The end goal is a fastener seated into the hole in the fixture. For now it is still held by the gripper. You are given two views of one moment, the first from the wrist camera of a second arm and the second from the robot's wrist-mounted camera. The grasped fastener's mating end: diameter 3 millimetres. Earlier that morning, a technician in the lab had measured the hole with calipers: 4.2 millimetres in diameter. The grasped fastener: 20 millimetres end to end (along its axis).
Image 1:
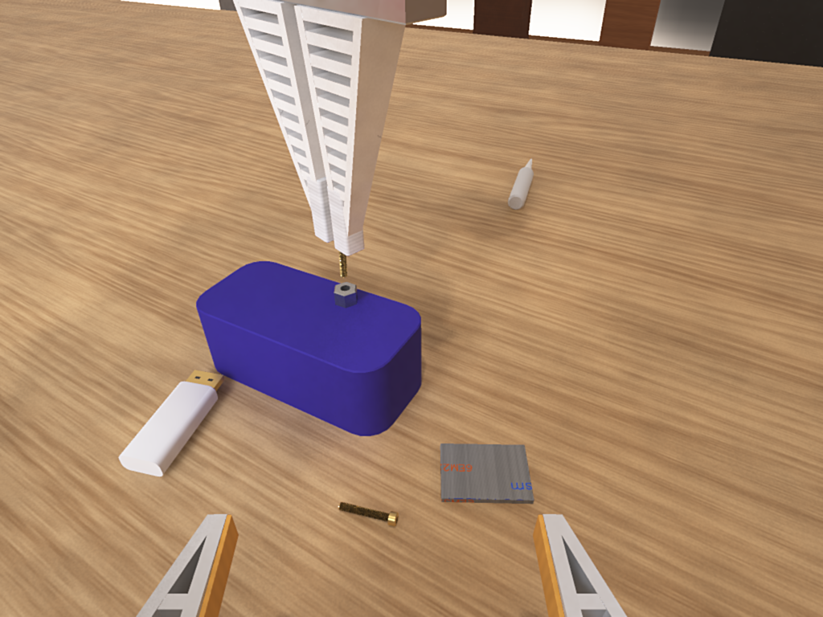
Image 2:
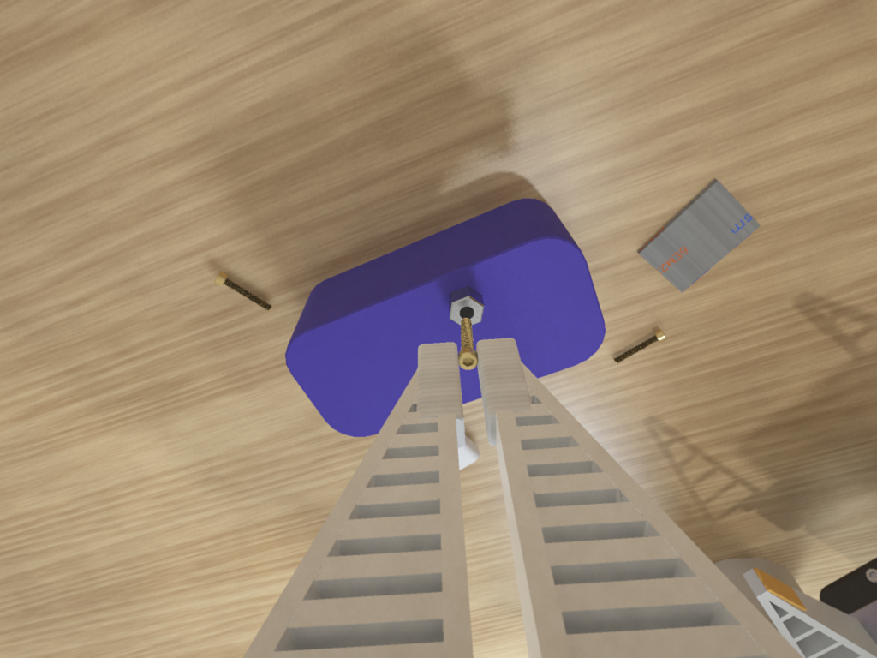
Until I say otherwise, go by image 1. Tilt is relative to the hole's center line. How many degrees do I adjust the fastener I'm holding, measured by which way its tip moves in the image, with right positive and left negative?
3°
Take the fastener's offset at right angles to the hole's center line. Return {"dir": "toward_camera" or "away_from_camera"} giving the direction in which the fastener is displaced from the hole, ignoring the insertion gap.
{"dir": "away_from_camera"}
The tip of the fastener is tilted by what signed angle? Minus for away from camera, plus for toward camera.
+4°
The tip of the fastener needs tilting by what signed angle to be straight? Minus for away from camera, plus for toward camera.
-4°
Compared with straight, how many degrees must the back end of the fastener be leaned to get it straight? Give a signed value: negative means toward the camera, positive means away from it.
-4°
